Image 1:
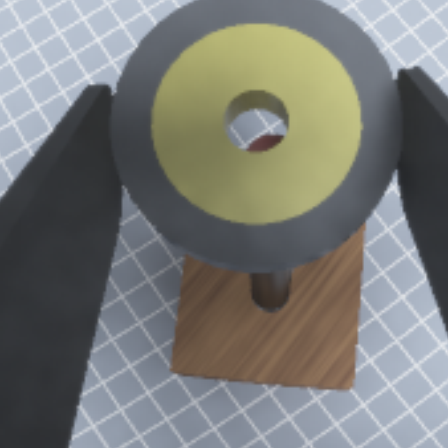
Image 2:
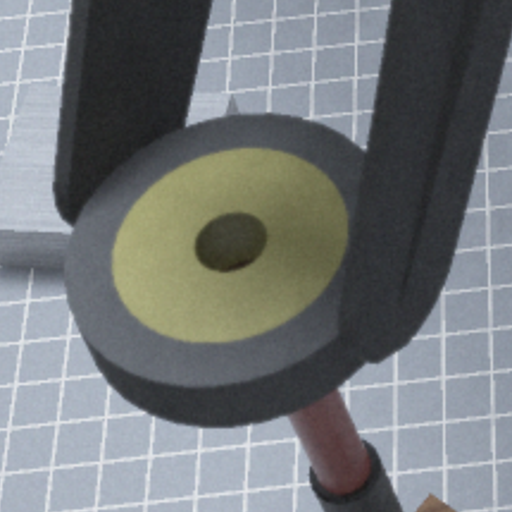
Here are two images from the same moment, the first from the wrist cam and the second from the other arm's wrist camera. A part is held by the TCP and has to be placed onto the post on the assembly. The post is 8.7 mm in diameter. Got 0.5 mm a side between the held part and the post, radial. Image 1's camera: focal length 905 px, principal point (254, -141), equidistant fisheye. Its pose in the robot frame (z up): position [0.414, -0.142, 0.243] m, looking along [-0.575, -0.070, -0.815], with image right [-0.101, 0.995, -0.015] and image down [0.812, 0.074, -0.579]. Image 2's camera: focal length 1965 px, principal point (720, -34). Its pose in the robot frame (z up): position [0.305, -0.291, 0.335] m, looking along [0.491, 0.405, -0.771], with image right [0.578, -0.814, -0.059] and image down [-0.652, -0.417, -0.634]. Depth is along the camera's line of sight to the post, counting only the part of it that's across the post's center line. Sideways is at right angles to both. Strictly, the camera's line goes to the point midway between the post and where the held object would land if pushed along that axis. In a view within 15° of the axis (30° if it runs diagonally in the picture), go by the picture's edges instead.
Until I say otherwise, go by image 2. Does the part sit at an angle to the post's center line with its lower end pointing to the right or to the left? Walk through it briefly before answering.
Lower end at (247, 289)
10 mm back along its center line: (232, 246)
If it were straight, that would be at (229, 250)
The difference has a component of 4.8 px to the right
At about 7.87 px/mm, that's 4.8 / 7.87 = 0.6 mm
Its back end leans asin(0.6 / 10) = 3° that way, so its lower end points to the left
Final answer: Left

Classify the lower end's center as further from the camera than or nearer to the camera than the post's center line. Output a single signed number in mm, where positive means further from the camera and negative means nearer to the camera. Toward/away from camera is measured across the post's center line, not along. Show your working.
Image 2: lower end at (247, 289), post at (250, 271)
Image 1: lower end at (257, 138), post at (272, 159)
Let g be the gap along the axis, d the offset away from image 2's camera, and s the offset to the right in image 2
s ≈ -1.4 mm
In image 2 it looks -2.0 mm out along the axis: 0.57 g + 0.82 d = -2.0
In image 1 it looks 3.3 mm out along the axis: 0.28 g - 0.47 d - 0.83 s = 3.3
Solving: g = 1.6 mm, d = -3.6 mm
Final answer: -3.6

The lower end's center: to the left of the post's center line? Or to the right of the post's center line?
Left
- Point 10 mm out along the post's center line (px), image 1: (272, 140)
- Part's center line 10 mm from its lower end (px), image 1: (256, 122)
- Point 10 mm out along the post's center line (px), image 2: (232, 232)
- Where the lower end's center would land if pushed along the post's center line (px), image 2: (250, 294)
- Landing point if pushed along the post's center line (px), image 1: (257, 141)
